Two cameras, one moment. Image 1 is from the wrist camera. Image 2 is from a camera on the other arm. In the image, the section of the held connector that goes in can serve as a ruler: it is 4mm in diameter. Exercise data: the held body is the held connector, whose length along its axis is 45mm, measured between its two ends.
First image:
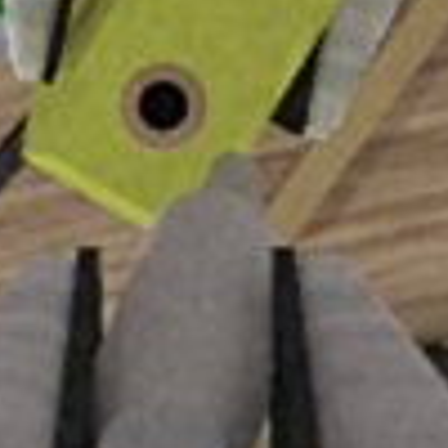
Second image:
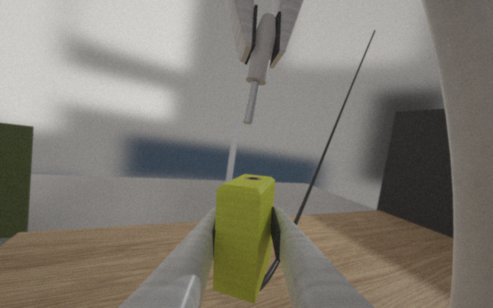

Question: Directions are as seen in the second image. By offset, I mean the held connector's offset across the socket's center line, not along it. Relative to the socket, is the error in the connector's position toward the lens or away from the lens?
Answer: Toward the lens

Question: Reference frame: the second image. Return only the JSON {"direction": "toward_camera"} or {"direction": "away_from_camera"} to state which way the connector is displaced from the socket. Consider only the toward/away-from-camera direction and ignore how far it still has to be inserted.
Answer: {"direction": "toward_camera"}
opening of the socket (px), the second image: (253, 178)
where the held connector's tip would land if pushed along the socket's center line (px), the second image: (244, 178)

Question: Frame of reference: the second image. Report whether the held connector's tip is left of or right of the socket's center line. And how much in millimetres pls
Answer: 3.7 mm left

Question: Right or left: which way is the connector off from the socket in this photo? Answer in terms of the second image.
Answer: It's off to the left.
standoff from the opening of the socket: 23.4 mm
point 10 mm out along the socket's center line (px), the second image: (254, 155)
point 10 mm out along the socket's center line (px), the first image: (168, 135)
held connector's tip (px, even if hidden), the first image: (233, 176)

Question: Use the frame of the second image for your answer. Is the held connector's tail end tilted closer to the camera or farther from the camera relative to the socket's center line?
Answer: farther

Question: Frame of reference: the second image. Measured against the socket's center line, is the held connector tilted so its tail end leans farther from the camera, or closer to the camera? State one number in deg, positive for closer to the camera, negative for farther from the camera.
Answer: -3
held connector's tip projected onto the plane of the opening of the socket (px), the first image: (209, 100)
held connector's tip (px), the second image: (247, 123)
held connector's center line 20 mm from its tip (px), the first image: (209, 272)

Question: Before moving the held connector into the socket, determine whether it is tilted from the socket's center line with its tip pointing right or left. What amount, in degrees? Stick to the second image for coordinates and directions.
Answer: 9° left

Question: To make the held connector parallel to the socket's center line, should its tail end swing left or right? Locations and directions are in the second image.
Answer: left
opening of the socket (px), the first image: (163, 105)

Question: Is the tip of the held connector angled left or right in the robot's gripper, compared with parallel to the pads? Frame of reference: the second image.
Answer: left

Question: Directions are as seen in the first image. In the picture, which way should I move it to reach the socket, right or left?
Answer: left

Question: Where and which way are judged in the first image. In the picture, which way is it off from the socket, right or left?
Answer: right
